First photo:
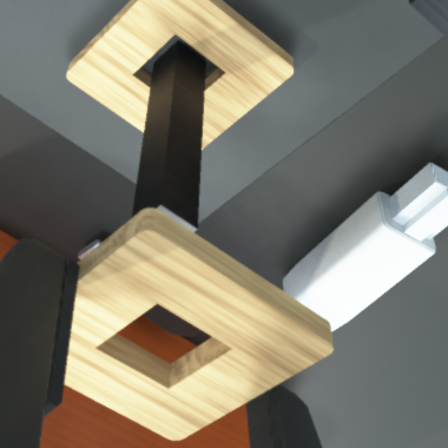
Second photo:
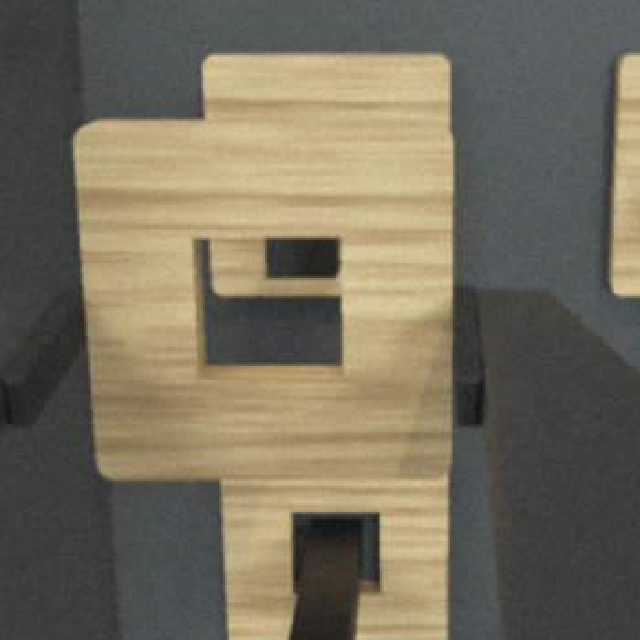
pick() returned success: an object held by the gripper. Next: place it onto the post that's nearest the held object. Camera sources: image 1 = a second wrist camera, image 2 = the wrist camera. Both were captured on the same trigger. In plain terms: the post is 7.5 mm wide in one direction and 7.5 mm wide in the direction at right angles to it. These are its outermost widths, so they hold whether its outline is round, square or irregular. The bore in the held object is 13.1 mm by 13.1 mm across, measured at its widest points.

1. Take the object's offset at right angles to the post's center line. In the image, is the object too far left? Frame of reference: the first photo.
No

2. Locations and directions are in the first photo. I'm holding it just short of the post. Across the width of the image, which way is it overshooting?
To the right.

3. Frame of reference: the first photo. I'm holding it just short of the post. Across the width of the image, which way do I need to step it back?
To the left.
